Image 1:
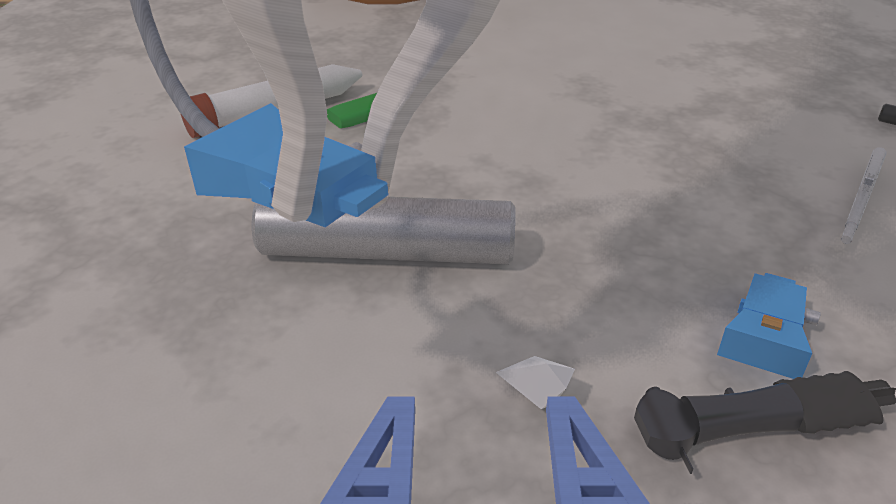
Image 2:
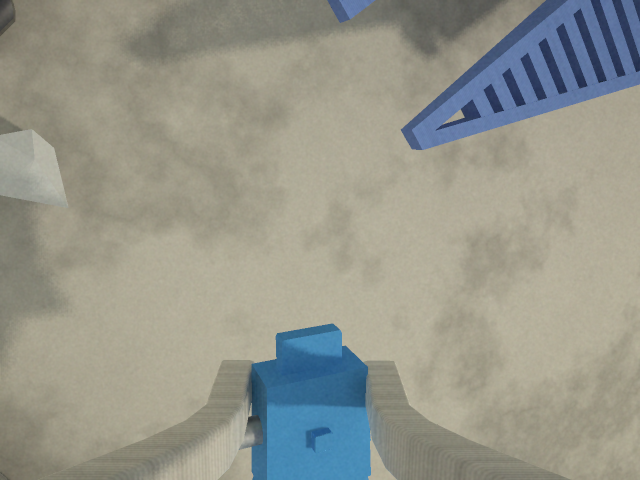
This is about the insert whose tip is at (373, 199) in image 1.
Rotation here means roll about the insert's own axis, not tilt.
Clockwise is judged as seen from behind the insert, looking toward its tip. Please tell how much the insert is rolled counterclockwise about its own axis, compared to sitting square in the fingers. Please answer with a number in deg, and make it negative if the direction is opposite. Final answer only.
-22

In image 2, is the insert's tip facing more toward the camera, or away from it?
toward

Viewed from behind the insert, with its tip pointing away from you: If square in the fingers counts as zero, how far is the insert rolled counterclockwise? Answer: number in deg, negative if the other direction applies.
-22

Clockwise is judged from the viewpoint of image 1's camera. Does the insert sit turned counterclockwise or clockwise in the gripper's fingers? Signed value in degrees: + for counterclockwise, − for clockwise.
+22
